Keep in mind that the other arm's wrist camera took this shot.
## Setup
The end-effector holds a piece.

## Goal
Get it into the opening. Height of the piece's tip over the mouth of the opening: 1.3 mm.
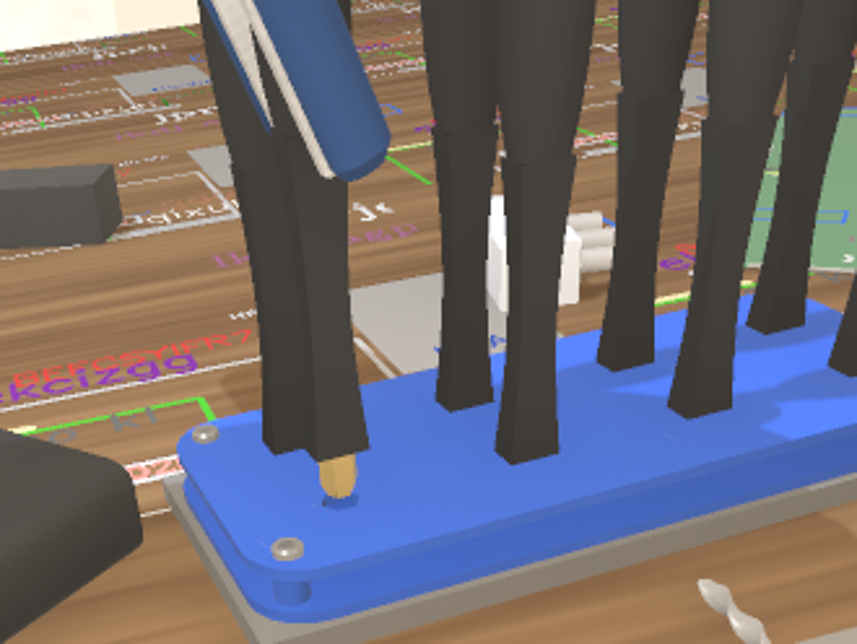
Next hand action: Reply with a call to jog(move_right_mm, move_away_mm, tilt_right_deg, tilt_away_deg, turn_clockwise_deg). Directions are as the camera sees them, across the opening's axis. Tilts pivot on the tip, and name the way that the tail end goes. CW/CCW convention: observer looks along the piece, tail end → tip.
jog(0.0, 0.0, 0, 0, 0)

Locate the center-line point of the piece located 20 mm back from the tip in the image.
(328, 352)

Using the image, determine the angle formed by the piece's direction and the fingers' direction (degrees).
22

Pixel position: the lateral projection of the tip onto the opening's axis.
(339, 492)

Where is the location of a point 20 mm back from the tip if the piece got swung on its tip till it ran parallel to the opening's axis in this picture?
(329, 352)

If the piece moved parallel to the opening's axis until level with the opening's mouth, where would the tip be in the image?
(340, 500)

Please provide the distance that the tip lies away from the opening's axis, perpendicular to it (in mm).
0.0
